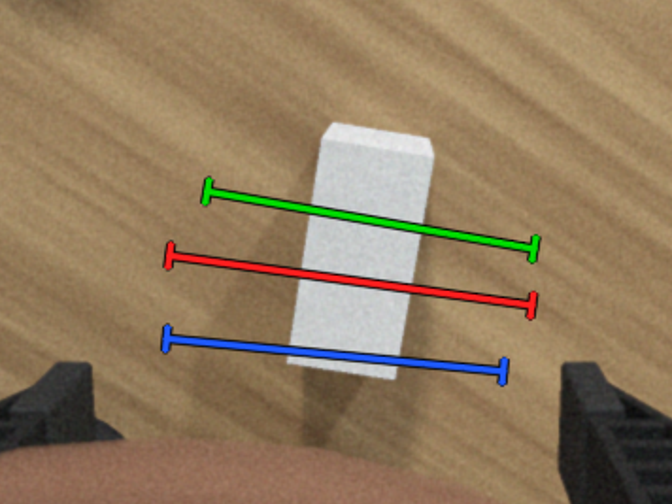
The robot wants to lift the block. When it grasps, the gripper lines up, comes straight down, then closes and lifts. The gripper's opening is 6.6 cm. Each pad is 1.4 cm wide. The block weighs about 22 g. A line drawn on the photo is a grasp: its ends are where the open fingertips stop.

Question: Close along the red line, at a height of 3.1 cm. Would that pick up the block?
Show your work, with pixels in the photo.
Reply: Open fingertips: (169, 255) and (531, 305)
Way in: clear.
Between the pads: nothing. They close 0.4 cm short of it.
Answer: No
